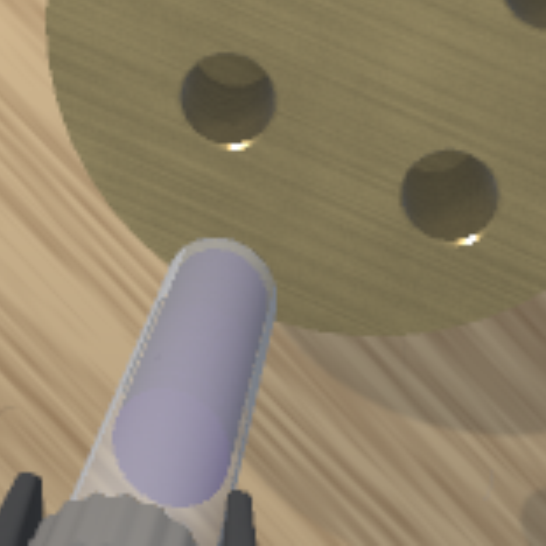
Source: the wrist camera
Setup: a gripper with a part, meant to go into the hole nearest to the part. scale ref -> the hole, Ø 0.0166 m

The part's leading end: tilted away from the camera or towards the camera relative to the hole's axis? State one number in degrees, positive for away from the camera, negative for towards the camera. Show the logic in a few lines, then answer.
Leading end at (222, 288)
30 mm back along its center line: (168, 455)
If it were straight, that would be at (202, 476)
The difference has a component of 13.0 px towards the camera
At about 8.76 px/mm, that's 13.0 / 8.76 = 1.5 mm
Its tail end leans asin(1.5 / 30) = 3° that way, so its leading end points away from the camera
=> 3
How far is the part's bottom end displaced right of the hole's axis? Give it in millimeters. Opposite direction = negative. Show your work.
Leading end at (222, 288), hole at (227, 101)
Gap along the axis ≈ 43.5 mm
Pushed straight in, it lands at (239, 126)
Its miss has a component of 14.8 px right
Scale that way ≈ 5.75 px/mm
Offset = 14.8 / 5.75 = 2.6 mm
=> 2.6
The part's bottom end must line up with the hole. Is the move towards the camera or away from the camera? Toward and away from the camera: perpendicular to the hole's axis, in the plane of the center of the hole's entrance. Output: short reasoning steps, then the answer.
Leading end at (222, 288), hole at (227, 101)
Gap along the axis ≈ 43.5 mm
Pushed straight in, it lands at (239, 126)
Its miss has a component of 23.4 px away from the camera
Scale that way ≈ 5.46 px/mm
Offset = 23.4 / 5.46 = 4.3 mm
=> Towards
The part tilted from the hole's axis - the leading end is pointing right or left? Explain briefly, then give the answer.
Leading end at (222, 288)
30 mm back along its center line: (168, 455)
If it were straight, that would be at (202, 476)
The difference has a component of 36.7 px left
At about 9.62 px/mm, that's 36.7 / 9.62 = 3.8 mm
Its tail end leans asin(3.8 / 30) = 7° that way, so its leading end points right
=> Right
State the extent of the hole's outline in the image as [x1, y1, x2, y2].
[180, 55, 275, 146]
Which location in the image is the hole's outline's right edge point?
(274, 107)
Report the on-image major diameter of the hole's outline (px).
95 px
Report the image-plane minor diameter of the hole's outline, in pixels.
89 px
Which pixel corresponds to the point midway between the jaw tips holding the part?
(134, 524)
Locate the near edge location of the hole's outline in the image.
(233, 56)
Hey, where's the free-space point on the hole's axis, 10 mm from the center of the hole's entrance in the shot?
(223, 129)
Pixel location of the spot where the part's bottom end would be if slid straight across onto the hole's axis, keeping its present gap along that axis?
(206, 255)
